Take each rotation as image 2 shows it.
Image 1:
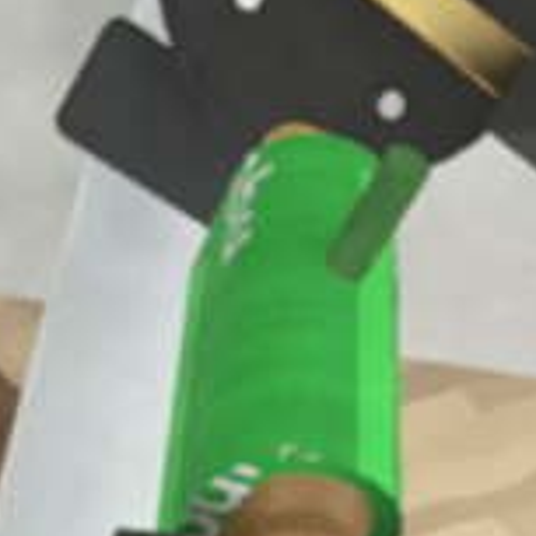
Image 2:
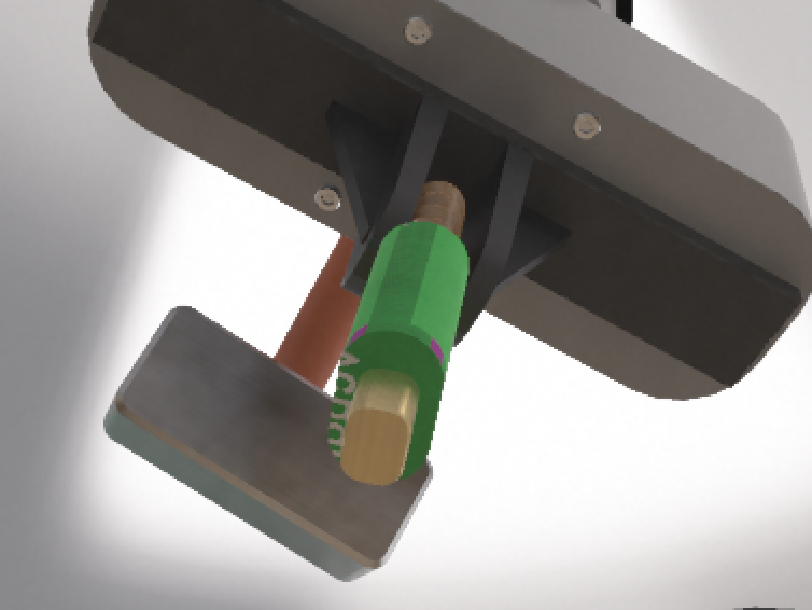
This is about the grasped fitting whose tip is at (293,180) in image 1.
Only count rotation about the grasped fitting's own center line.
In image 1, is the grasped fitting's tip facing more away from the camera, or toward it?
Away
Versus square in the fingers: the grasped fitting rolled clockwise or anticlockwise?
Anticlockwise
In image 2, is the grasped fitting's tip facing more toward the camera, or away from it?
Toward
